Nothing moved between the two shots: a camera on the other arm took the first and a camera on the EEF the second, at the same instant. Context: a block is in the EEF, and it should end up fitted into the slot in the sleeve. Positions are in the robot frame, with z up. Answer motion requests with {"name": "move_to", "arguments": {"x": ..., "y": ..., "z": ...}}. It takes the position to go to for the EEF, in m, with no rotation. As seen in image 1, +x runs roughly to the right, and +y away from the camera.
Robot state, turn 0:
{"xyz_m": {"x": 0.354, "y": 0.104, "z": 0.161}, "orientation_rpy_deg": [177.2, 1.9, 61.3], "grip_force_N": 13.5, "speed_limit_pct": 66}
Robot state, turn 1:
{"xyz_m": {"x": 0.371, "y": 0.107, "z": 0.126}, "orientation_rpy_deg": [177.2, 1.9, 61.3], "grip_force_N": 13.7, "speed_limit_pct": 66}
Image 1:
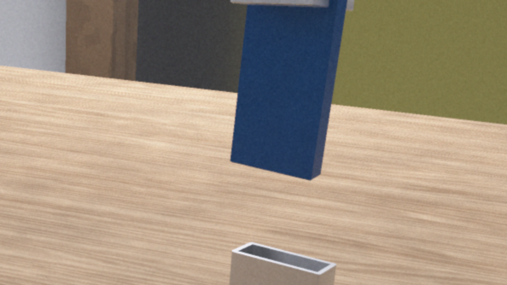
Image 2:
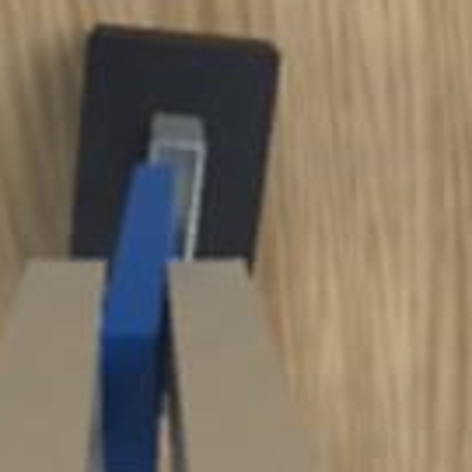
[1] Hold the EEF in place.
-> {"name": "move_to", "arguments": {"x": 0.371, "y": 0.107, "z": 0.126}}
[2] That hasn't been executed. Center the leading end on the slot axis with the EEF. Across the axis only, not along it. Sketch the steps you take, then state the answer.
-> Now at {"x": 0.371, "y": 0.107, "z": 0.126}
Move by {"x": 0.005, "y": 0.001, "z": 0.000}
x: 0.371 + 0.005 = 0.376
y: 0.107 + 0.001 = 0.108
z: 0.126 + 0.000 = 0.126
Final answer: {"name": "move_to", "arguments": {"x": 0.376, "y": 0.108, "z": 0.126}}
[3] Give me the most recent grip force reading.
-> 13.7 N
